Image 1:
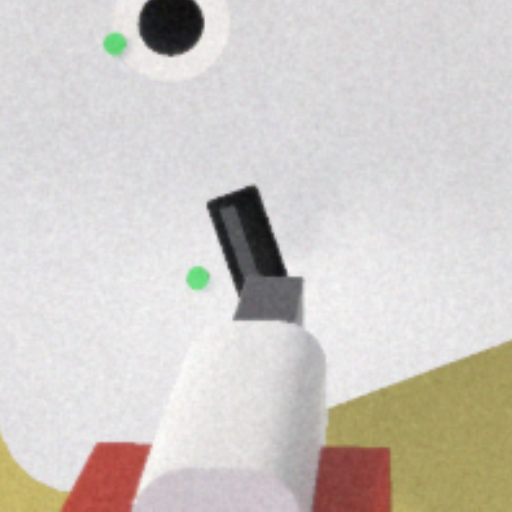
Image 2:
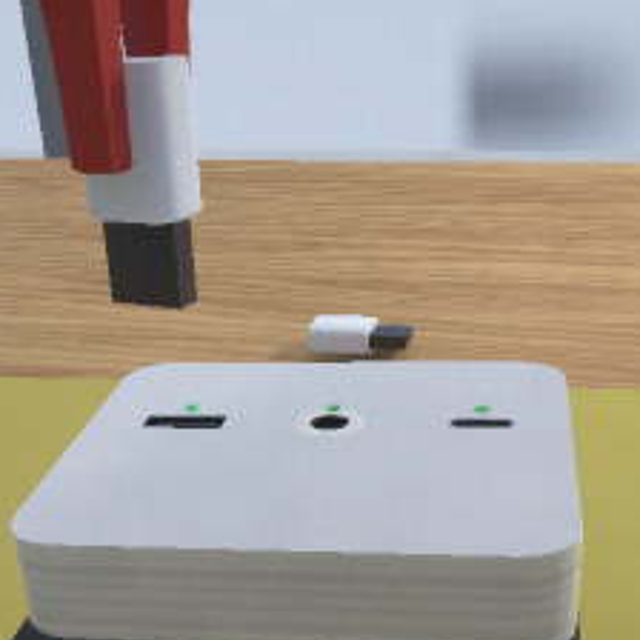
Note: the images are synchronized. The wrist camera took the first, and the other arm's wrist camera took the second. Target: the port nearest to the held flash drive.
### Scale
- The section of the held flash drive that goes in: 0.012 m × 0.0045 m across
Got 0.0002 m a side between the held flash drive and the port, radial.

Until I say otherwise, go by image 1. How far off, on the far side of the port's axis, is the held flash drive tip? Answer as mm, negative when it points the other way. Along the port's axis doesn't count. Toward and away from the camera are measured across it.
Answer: 0.0
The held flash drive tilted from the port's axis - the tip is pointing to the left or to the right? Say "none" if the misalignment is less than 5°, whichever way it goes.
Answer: none
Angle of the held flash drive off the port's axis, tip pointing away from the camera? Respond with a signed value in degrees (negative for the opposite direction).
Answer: -1
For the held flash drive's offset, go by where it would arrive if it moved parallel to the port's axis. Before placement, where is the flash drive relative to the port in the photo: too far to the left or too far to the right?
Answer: It's too far to the right.
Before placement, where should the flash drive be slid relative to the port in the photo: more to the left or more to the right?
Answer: It should be slid more to the left.
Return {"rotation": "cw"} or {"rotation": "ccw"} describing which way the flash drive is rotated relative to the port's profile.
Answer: {"rotation": "cw"}
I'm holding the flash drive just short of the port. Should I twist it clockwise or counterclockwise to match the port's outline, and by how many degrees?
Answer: Counterclockwise, 21 degrees.
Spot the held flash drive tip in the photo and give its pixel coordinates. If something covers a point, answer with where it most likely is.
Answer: (273,353)
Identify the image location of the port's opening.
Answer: (253,257)
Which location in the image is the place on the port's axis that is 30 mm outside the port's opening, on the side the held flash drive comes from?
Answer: (218,410)
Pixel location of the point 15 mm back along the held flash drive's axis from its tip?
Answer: (250,451)
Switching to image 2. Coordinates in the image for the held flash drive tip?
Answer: (154,302)
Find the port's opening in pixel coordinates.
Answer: (184,421)
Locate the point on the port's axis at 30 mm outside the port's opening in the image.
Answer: (161,220)
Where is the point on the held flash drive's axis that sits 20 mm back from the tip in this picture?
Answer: (138,154)
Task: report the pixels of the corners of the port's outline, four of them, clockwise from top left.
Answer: (149,415), (227,415), (220,428), (141,427)
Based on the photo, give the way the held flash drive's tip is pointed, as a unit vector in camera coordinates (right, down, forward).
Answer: [0.05, 0.89, 0.46]
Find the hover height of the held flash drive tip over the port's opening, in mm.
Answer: 19.3
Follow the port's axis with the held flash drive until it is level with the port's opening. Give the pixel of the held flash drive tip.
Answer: (170,428)
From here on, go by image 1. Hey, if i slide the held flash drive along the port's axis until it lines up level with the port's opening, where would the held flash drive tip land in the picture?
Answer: (287,263)
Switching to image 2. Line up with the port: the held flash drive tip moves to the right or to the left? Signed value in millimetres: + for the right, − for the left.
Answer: 2.3
